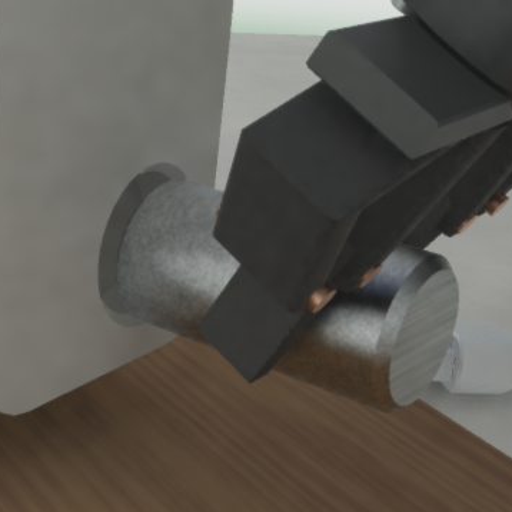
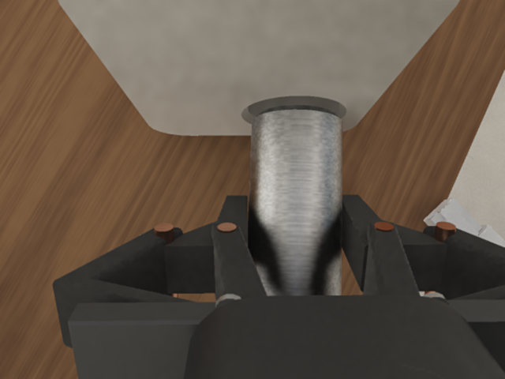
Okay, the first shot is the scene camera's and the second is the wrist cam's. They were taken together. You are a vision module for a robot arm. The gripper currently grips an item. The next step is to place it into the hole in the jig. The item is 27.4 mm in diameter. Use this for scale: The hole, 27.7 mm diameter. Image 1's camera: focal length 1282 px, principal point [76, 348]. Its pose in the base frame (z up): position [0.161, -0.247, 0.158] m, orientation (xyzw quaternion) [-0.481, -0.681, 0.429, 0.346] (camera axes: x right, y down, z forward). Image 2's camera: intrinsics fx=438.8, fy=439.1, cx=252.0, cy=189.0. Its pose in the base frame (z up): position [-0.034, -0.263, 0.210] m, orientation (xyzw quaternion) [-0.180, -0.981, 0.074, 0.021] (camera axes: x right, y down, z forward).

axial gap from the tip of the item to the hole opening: 0.7 mm
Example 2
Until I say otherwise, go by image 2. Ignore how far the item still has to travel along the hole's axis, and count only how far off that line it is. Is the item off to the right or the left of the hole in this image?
The right
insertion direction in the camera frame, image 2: [-0.01, -0.99, 0.15]
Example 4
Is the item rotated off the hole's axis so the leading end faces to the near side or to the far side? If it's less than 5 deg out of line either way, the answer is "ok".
ok
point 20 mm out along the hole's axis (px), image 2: [294, 179]
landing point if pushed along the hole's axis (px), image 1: [151, 247]
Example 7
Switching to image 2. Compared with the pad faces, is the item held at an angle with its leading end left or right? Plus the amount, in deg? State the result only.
3 deg right
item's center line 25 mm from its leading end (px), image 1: [267, 285]
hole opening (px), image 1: [148, 245]
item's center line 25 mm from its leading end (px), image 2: [295, 199]
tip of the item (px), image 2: [297, 117]
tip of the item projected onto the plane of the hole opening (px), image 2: [297, 115]
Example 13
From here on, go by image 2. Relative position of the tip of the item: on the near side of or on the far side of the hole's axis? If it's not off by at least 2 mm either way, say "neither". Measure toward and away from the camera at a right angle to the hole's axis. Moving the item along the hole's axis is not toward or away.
neither
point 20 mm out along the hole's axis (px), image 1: [240, 272]
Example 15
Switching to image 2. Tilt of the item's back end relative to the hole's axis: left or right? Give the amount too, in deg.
3 deg left
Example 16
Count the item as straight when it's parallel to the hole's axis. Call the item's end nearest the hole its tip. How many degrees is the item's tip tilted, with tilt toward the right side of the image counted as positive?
3°
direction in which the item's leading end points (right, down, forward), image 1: [-0.76, -0.31, 0.57]
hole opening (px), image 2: [293, 114]
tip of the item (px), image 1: [155, 248]
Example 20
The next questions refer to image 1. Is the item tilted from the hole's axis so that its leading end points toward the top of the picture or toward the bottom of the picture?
up
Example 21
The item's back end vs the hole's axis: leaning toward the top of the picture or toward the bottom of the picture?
down
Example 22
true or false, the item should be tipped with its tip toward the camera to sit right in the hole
true
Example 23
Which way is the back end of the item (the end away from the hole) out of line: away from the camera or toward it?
Toward it
